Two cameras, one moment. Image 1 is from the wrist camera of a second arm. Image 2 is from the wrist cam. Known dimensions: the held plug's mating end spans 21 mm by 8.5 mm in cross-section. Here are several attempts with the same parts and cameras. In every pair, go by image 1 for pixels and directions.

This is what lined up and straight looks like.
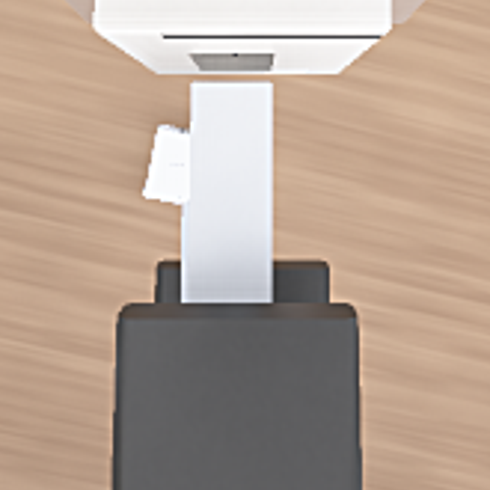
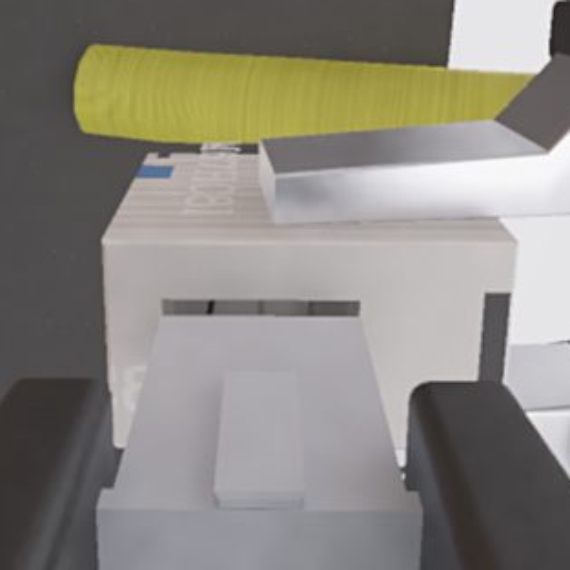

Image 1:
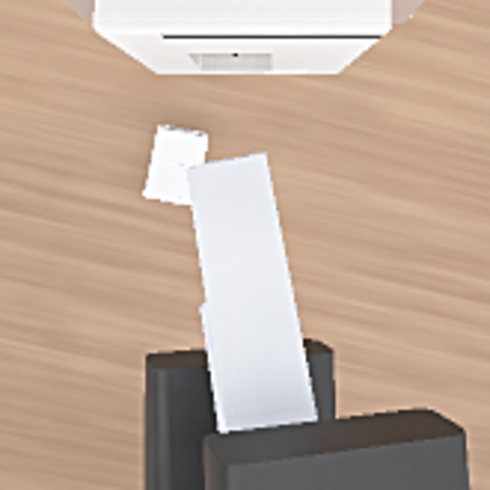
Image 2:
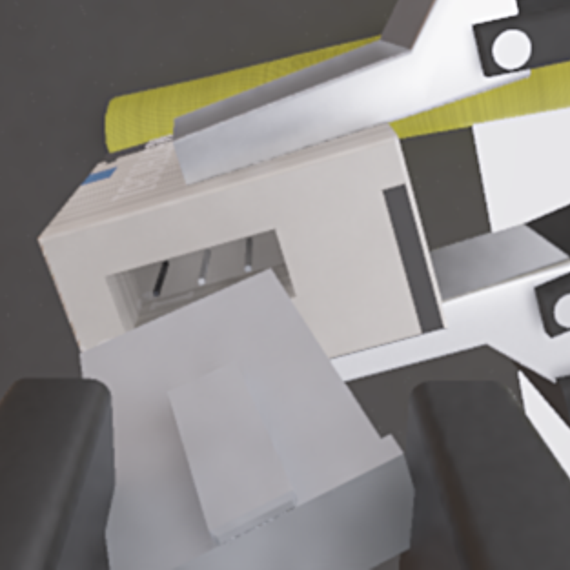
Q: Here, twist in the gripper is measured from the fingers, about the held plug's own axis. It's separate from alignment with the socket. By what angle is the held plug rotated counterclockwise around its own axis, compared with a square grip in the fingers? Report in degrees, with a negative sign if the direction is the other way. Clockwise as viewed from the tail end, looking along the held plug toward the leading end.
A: +17.8

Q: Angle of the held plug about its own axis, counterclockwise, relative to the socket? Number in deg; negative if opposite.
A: +1.7

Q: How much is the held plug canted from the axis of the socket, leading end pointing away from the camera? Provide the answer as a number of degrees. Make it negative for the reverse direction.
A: +15.5

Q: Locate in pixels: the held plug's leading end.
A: (233, 179)

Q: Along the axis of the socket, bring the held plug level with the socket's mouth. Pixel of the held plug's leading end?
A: (233, 63)

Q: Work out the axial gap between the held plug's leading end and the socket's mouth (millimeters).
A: 13.6

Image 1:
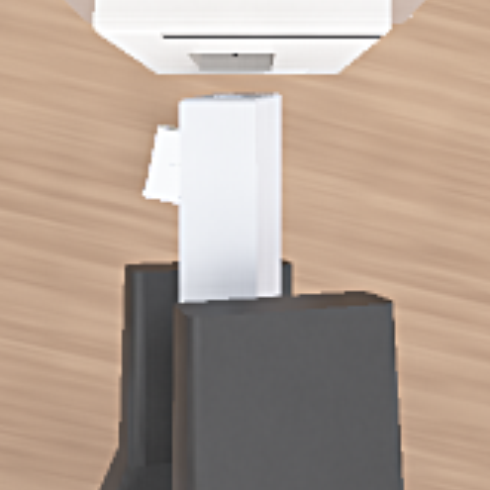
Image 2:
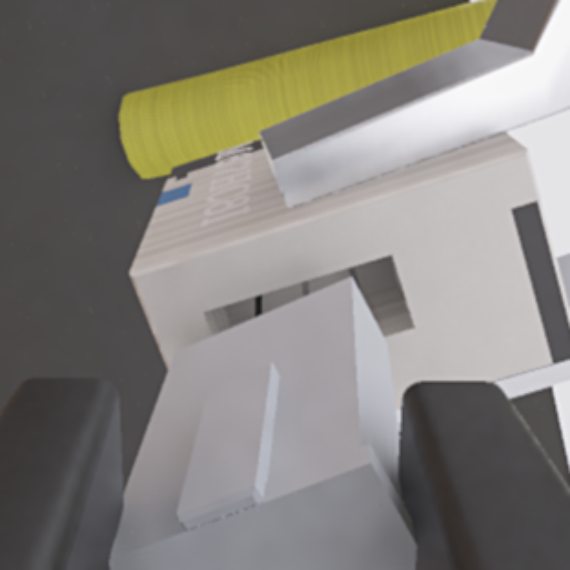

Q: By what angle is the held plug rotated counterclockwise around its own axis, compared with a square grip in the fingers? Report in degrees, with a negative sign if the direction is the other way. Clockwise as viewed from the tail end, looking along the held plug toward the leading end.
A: +27.9

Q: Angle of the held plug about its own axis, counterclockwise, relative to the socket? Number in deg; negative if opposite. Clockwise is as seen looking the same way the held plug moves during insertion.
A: +9.1

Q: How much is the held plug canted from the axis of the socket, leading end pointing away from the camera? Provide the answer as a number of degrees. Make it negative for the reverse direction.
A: -5.2

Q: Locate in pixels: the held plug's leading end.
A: (235, 95)

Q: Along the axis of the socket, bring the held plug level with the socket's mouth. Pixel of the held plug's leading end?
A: (235, 66)

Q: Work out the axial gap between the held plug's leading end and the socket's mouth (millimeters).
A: 3.6

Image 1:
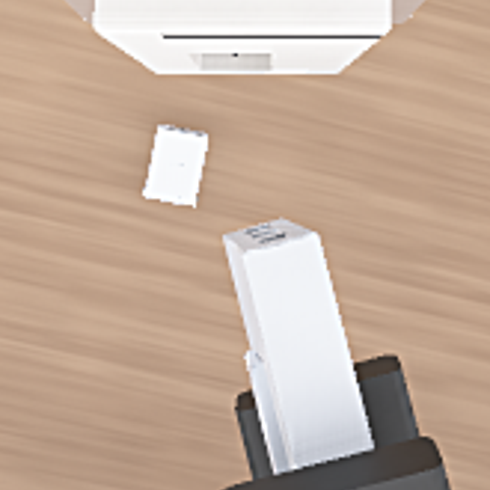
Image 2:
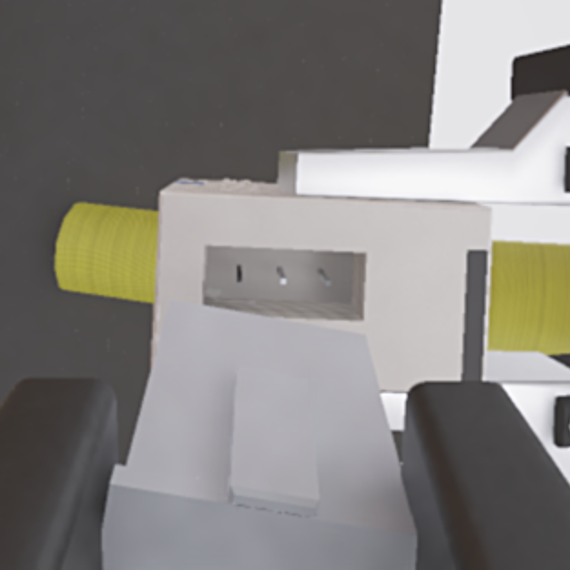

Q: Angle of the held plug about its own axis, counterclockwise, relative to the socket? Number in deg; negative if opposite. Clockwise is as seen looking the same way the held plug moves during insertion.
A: -8.1

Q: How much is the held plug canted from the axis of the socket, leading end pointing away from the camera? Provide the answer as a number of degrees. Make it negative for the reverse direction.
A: -1.0

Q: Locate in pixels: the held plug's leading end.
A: (265, 233)

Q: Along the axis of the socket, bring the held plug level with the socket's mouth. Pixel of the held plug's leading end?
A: (265, 66)

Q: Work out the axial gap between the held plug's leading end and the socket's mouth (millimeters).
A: 20.1

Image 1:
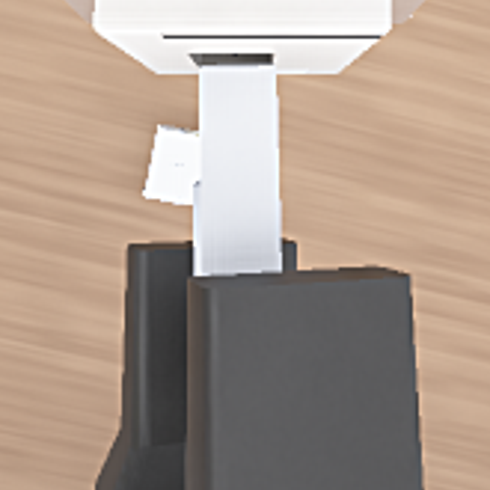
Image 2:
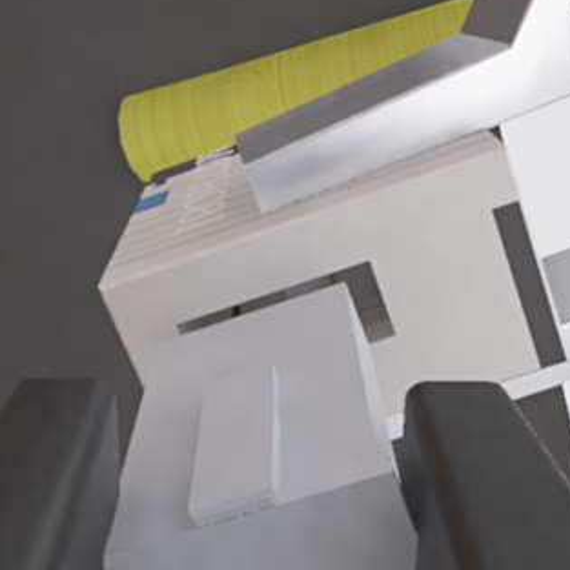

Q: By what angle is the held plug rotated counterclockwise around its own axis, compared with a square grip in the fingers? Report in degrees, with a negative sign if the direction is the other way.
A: +20.8

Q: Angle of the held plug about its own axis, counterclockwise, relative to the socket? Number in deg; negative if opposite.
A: +0.4

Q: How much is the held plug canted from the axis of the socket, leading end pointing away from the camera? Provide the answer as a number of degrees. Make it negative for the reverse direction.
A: -1.3

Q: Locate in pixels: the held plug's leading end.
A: (239, 69)

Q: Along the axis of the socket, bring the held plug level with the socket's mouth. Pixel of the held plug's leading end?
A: (239, 65)

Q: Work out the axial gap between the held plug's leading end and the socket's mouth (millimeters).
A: 0.5

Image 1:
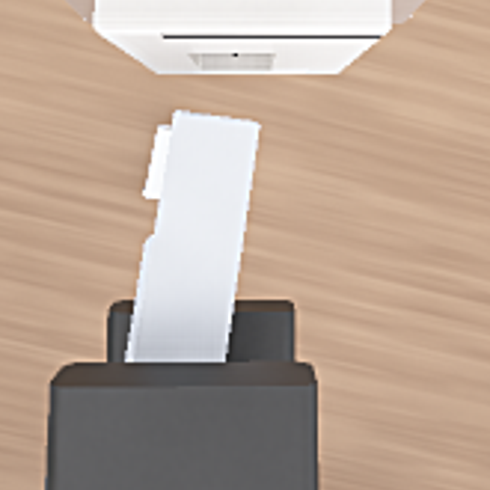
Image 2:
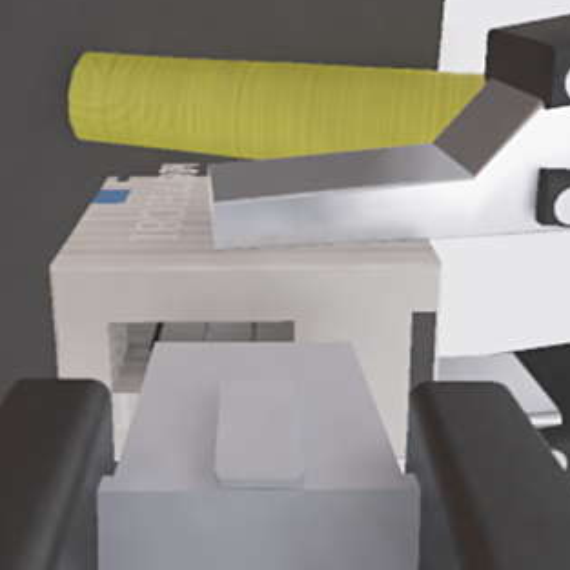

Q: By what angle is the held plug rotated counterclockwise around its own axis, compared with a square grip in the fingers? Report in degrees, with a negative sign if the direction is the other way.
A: +0.1

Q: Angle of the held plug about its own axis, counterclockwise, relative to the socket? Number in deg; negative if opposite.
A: -0.9

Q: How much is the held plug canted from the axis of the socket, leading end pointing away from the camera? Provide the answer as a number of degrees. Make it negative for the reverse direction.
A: +1.3

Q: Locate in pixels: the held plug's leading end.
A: (219, 121)

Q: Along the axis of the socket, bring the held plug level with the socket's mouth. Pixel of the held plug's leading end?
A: (220, 58)

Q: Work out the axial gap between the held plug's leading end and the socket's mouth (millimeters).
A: 7.0
